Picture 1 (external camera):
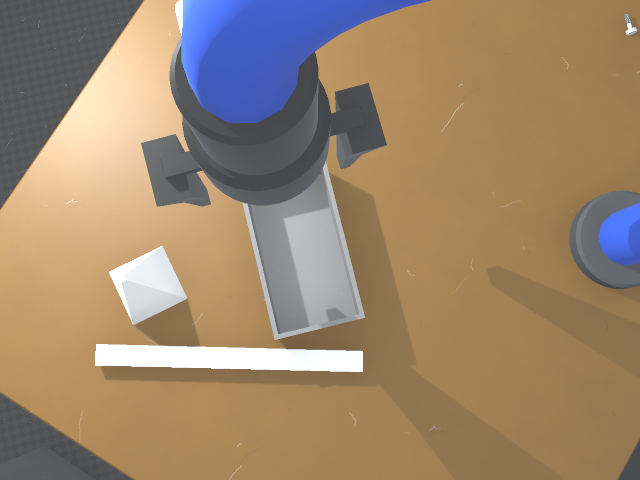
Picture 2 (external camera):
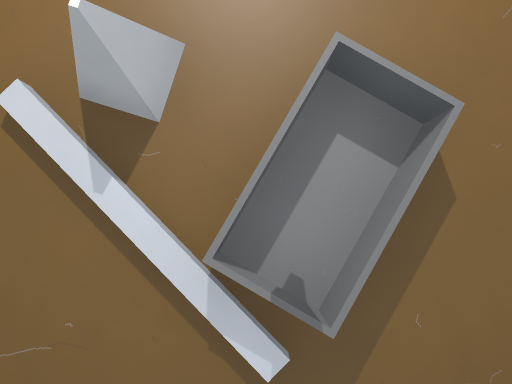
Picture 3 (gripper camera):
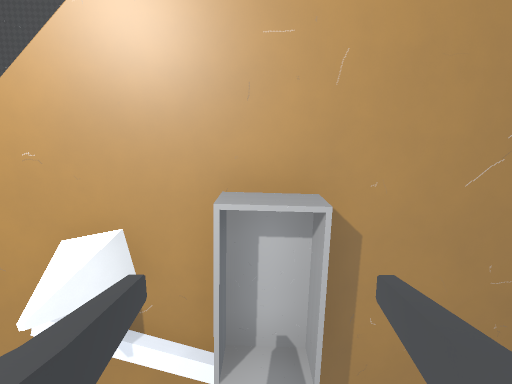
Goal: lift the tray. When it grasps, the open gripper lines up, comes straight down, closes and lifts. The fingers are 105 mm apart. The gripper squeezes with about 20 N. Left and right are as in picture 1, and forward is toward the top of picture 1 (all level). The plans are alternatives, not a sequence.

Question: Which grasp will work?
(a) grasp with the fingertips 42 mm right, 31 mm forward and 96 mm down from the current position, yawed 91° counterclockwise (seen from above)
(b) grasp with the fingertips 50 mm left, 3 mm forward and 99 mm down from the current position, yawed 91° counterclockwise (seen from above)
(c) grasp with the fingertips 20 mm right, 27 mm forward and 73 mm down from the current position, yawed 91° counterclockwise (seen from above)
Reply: (c)

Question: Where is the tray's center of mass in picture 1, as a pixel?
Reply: [301, 251]

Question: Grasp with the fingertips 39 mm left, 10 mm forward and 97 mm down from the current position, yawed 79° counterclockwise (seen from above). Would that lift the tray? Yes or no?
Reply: No

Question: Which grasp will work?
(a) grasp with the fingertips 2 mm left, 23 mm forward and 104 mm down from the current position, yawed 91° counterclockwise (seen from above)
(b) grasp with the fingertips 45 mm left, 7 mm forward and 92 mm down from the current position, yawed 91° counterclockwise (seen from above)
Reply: (a)

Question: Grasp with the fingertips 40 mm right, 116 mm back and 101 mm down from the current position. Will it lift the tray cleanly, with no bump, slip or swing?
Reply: No
